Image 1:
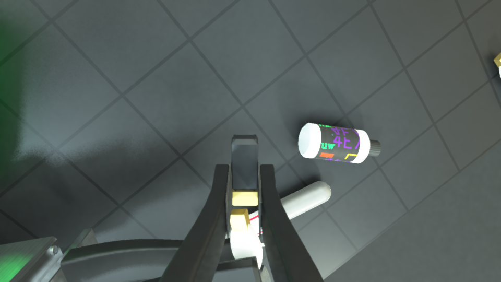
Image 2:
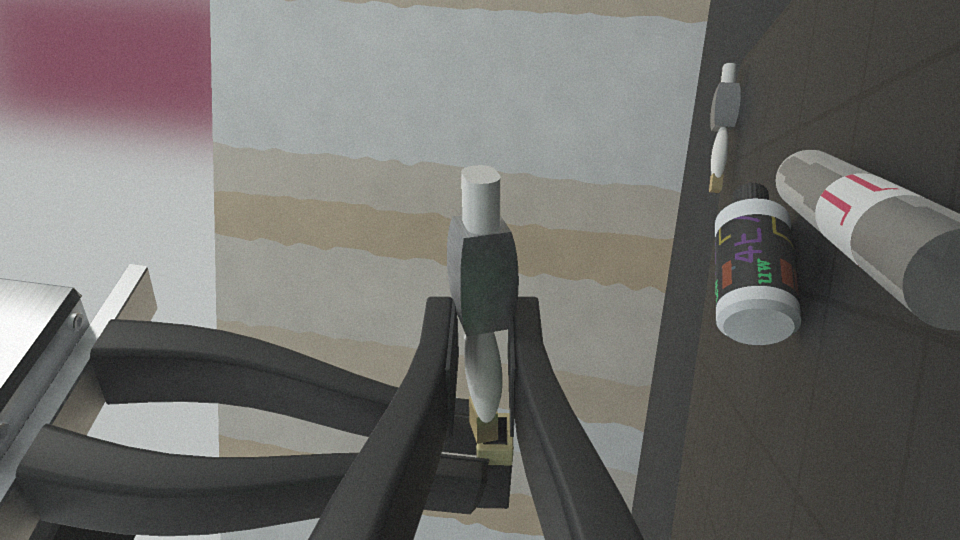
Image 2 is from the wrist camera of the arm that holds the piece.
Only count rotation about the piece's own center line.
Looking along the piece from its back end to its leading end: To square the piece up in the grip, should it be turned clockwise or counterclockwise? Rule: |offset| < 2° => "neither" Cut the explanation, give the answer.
Clockwise
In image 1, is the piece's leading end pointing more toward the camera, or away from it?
Toward
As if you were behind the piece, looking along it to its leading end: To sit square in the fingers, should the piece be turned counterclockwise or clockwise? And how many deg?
Clockwise, 16°
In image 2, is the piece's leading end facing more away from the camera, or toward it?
Away
